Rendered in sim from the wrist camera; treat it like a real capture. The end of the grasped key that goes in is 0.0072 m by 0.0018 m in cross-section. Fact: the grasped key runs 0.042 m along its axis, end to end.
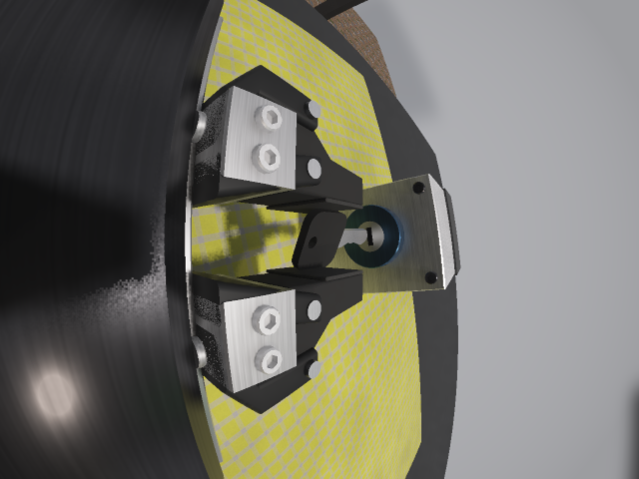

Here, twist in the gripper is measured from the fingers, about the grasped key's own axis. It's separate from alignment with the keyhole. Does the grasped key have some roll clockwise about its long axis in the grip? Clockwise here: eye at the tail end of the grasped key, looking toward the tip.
yes
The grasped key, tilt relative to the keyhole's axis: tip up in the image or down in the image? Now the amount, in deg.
1 deg up
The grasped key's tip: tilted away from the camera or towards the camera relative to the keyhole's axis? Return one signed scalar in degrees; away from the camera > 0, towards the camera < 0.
-1
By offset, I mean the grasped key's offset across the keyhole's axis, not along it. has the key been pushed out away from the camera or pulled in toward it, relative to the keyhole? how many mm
pushed out away from the camera, 1.4 mm
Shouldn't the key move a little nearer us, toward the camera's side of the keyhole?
Yes
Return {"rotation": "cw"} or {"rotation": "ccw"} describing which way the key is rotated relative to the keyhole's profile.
{"rotation": "cw"}
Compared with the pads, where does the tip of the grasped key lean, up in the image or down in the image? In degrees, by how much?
2 deg up
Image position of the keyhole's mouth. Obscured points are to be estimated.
(369, 236)
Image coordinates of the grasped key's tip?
(364, 237)
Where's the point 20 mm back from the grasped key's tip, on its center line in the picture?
(340, 238)
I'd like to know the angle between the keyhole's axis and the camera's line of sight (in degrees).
24
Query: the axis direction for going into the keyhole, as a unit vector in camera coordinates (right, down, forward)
[0.57, -0.02, 0.82]
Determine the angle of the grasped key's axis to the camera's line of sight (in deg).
26
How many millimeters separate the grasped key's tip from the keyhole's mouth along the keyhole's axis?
1.9 mm
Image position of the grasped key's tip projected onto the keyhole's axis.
(367, 236)
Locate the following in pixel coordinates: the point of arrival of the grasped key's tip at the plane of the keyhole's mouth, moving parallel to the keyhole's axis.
(366, 237)
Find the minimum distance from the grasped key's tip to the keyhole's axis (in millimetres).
1.5
